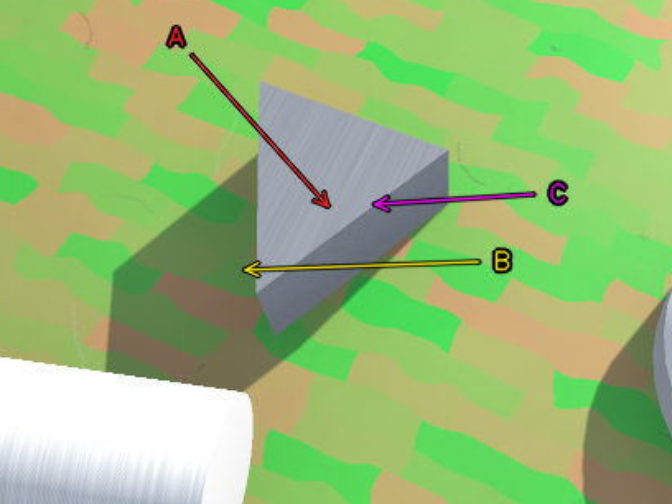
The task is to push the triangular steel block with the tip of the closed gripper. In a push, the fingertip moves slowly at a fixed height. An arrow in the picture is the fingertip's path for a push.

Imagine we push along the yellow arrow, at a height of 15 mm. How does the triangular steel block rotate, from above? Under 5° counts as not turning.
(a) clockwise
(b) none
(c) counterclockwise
a
